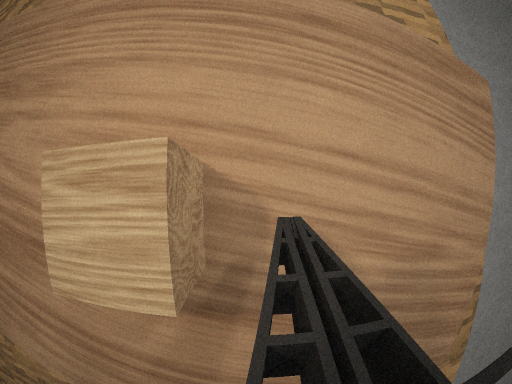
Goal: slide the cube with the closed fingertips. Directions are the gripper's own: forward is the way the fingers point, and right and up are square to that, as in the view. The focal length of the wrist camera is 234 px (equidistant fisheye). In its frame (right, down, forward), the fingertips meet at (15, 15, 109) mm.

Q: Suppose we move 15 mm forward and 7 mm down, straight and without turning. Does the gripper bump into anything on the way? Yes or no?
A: No
